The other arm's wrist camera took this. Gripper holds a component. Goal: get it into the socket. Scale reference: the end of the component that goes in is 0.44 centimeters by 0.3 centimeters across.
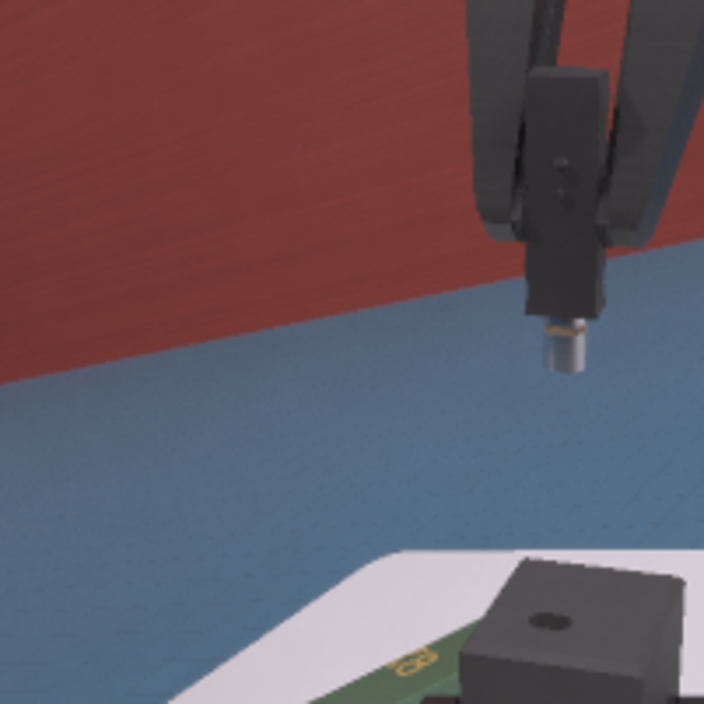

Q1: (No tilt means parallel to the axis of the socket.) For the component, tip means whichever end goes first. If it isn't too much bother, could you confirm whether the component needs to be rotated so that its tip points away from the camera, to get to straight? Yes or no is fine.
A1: No

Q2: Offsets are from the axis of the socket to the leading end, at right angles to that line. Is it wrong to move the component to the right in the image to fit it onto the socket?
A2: Yes

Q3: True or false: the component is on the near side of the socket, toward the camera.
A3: False
